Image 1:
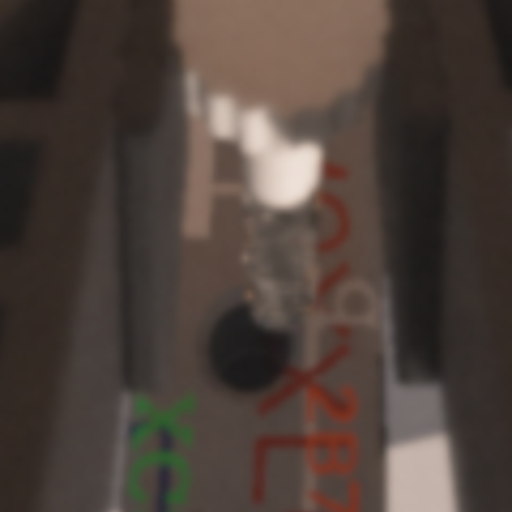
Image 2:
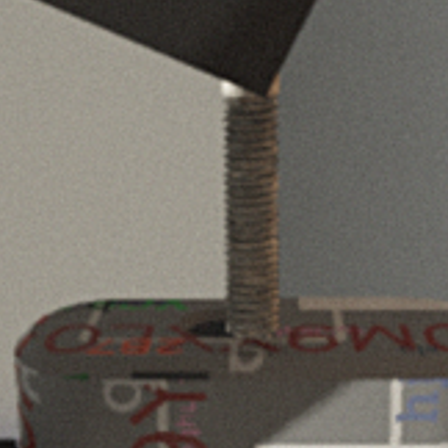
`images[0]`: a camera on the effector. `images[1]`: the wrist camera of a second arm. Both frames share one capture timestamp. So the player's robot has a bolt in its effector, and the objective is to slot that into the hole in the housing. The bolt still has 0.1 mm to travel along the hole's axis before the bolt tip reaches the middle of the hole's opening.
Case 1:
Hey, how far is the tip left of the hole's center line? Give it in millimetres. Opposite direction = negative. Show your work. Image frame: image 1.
Tip at [281, 296], hole at [250, 342]
Gap along the axis ≈ 0.1 mm
Pushed straight in, it lands at [281, 297]
Its miss has a component of 32.9 px right
Scale that way ≈ 17.31 px/mm
Offset = 32.9 / 17.31 = 1.9 mm
Answer: -1.9
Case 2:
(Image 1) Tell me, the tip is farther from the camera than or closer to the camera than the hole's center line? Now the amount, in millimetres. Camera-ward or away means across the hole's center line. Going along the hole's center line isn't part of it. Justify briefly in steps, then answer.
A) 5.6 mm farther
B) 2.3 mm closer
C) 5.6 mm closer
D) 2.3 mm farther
Image 1: tip at [281, 296], hole at [250, 342]
Image 2: tip at [252, 329], hole at [220, 322]
Let g be the gap along the axis, d the offset away from image 1's camera, and s the offset to the right in image 1
s ≈ 1.9 mm
In image 1 it looks 2.2 mm out along the axis: 0.32 g + 0.95 d - 0.03 s = 2.2
In image 2 it looks -0.5 mm out along the axis: 0.94 g - 0.35 s = -0.5
Solving: g = 0.2 mm, d = 2.3 mm
Answer: D
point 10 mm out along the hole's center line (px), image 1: [247, 274]
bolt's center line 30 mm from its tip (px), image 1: [281, 40]
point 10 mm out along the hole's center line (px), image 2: [218, 191]
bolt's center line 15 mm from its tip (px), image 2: [251, 124]
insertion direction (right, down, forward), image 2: [0.00, 0.97, 0.22]
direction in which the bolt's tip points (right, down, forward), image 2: [0.00, 0.97, 0.22]
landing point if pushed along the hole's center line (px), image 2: [252, 331]
